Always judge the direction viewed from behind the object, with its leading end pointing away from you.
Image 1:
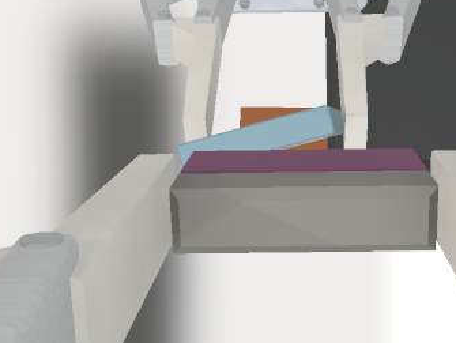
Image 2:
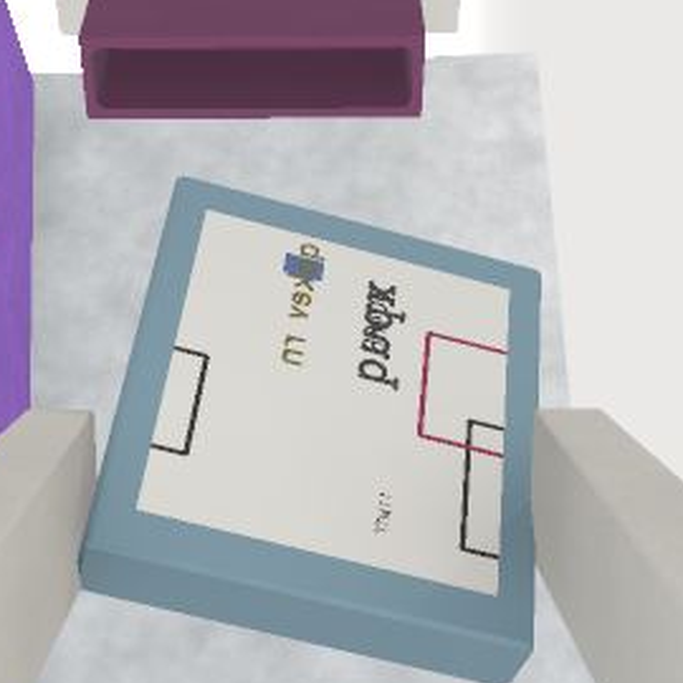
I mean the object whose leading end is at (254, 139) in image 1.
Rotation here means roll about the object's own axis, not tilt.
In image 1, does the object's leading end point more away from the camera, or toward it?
toward
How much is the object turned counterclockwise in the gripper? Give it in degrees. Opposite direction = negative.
-14
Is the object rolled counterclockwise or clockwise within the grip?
clockwise
